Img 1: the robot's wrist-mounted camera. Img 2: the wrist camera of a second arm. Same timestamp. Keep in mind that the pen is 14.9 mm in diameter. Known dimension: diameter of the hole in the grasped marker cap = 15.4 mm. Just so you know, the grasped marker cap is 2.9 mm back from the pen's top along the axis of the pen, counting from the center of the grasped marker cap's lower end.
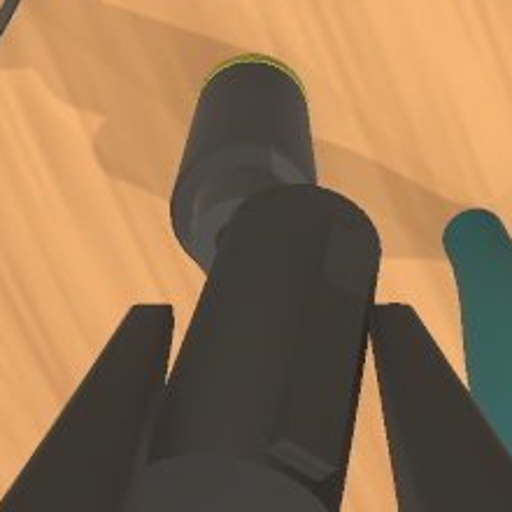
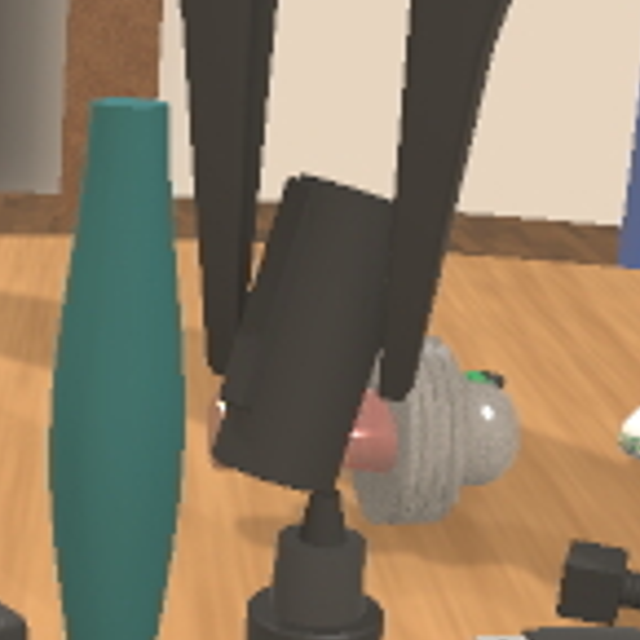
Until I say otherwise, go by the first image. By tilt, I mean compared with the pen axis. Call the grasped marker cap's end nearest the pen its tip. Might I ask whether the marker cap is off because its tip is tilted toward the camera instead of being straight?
Yes

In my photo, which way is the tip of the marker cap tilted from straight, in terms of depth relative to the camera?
Toward the camera

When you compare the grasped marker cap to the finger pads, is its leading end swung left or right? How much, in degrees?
right, 10°

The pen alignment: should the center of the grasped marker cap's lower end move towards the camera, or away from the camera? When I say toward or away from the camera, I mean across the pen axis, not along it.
away

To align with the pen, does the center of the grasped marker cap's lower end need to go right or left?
left

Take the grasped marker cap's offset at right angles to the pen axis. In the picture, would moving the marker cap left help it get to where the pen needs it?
Yes
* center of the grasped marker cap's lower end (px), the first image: (302, 246)
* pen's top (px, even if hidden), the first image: (241, 267)
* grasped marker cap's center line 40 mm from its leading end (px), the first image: (235, 495)
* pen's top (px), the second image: (326, 490)
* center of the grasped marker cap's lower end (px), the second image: (271, 473)
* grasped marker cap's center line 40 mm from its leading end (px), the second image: (355, 215)
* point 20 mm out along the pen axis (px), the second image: (337, 363)
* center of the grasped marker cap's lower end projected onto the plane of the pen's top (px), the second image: (270, 491)
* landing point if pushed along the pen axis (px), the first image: (302, 237)

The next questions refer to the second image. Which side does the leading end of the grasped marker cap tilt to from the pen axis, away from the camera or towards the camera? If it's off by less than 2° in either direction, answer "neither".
towards

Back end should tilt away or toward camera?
toward
